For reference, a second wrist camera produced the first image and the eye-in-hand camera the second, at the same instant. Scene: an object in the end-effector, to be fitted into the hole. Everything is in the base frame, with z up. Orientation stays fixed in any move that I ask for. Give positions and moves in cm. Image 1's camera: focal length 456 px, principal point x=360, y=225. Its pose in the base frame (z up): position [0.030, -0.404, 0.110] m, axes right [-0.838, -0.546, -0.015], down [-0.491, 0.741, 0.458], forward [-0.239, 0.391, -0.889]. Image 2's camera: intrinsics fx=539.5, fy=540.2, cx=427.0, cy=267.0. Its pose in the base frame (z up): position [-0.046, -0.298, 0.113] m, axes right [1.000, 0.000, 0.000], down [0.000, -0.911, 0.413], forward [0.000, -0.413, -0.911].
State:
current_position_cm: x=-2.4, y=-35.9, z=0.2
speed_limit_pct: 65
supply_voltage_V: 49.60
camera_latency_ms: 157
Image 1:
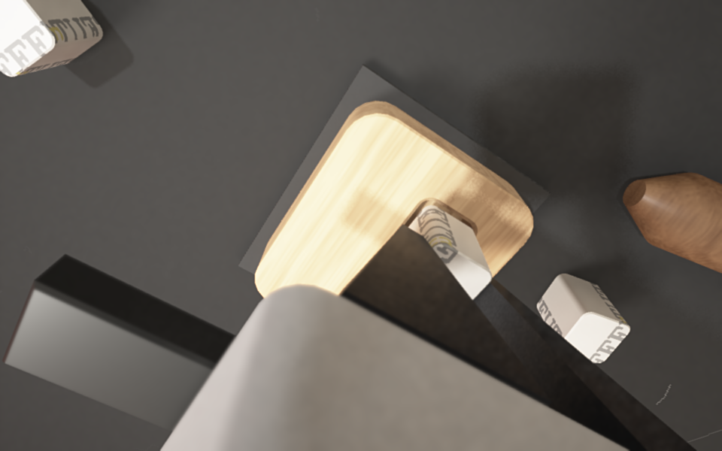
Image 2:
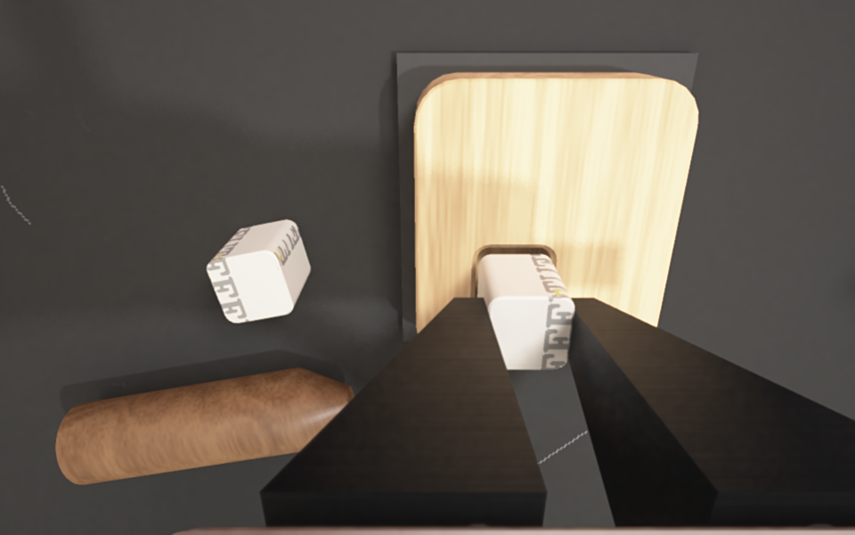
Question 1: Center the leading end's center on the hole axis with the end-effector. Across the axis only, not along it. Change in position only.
x=0.0, y=0.0, z=0.0
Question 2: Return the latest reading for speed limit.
65%
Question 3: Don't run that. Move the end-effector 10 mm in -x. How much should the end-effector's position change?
x=-1.0, y=0.0, z=0.0
